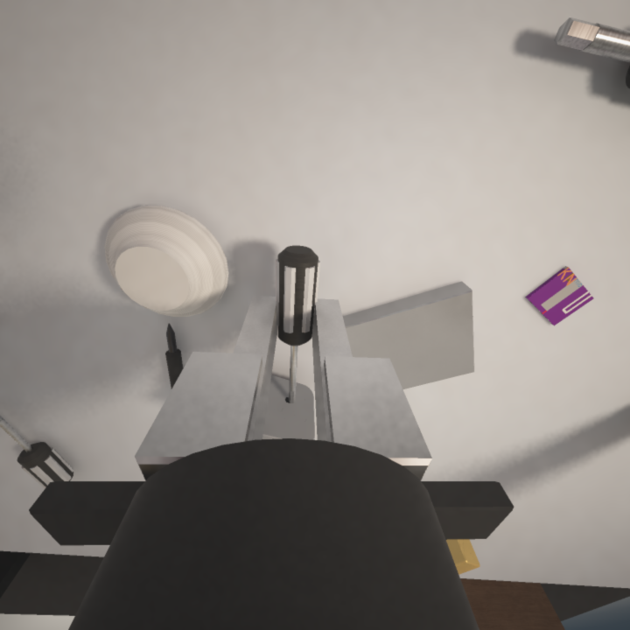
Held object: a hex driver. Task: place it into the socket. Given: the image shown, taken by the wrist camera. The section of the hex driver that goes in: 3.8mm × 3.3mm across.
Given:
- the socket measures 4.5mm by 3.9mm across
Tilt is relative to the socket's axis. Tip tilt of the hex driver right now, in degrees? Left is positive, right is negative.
-19°
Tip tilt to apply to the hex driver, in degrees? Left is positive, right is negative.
+19°
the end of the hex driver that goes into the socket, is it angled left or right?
right
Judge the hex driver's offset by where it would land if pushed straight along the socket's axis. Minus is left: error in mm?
2.2 mm
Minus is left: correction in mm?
-2.2 mm
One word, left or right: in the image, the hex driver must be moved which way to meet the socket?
left
